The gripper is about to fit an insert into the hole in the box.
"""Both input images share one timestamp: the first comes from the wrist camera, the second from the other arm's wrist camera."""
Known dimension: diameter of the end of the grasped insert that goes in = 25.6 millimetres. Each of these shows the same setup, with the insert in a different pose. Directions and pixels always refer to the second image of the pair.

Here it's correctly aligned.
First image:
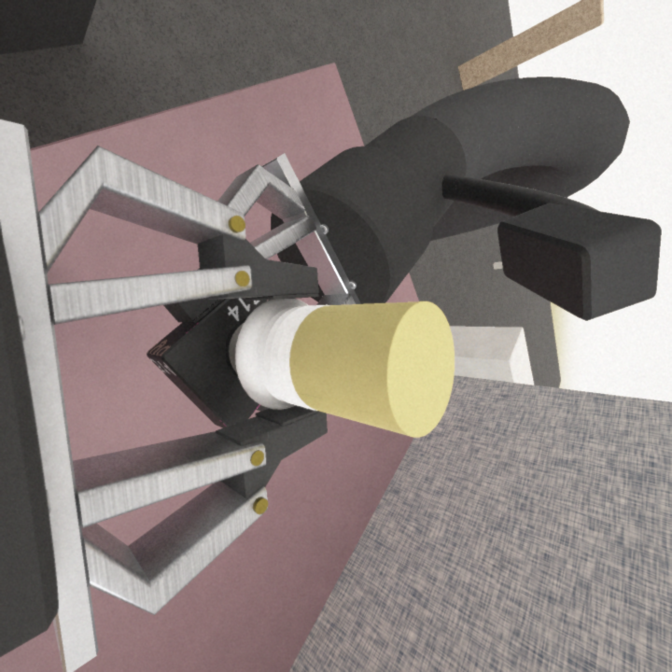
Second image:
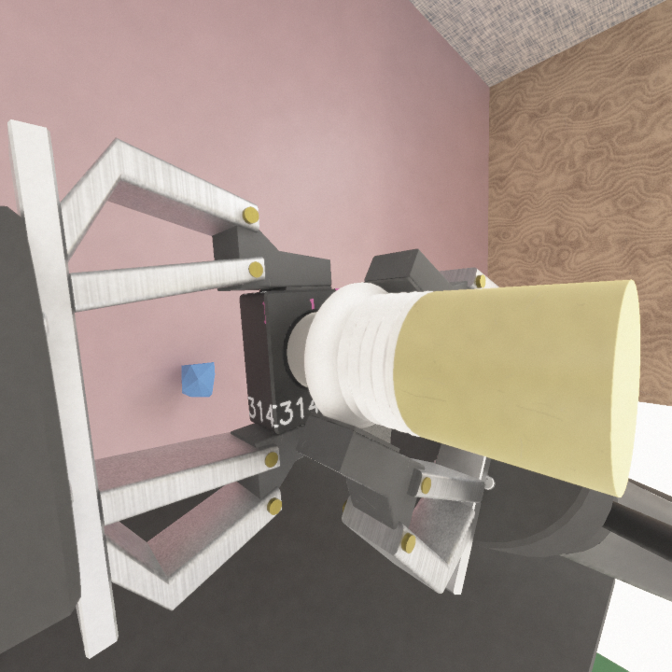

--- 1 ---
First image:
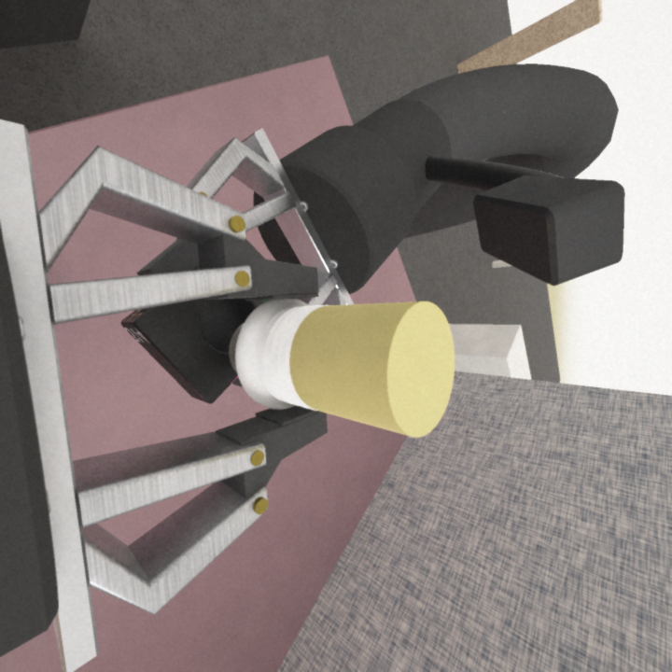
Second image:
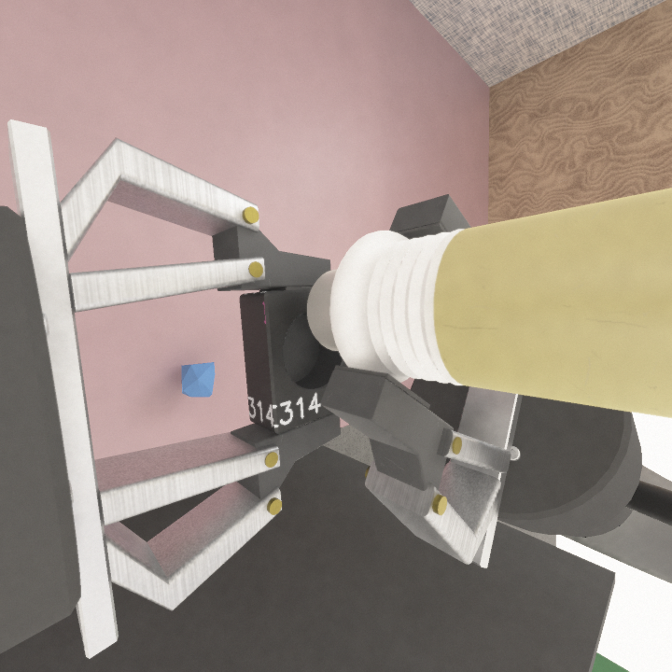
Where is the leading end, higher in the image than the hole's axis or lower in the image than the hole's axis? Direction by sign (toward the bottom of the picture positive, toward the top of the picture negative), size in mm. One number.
-13
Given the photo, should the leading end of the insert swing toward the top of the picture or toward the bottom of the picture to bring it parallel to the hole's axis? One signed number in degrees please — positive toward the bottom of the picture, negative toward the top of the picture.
0
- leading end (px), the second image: (336, 310)

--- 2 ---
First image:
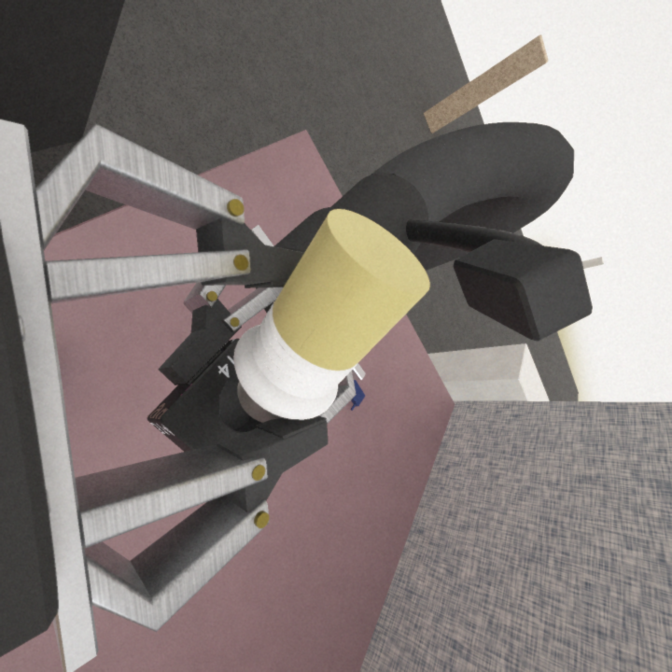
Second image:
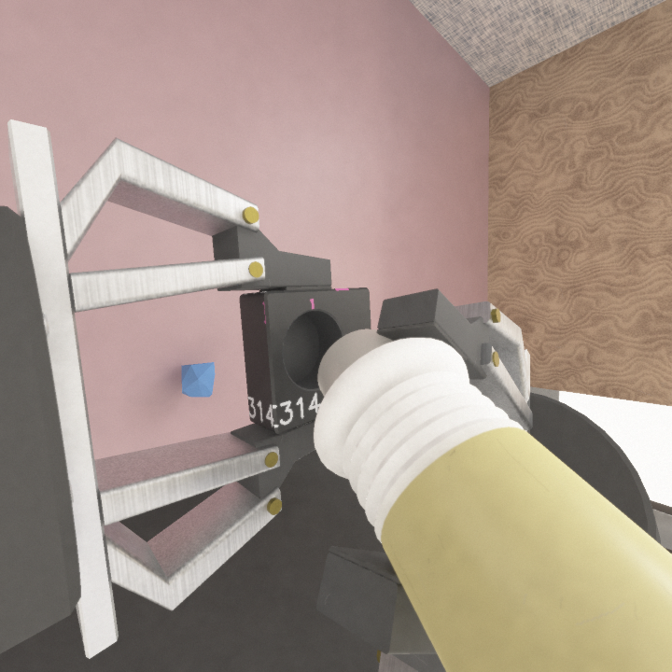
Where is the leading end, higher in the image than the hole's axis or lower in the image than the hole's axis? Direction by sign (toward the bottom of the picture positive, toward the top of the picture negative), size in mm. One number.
+3
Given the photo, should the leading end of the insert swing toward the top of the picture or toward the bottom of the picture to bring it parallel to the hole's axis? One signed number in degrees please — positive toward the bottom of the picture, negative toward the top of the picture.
+29
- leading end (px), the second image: (357, 365)
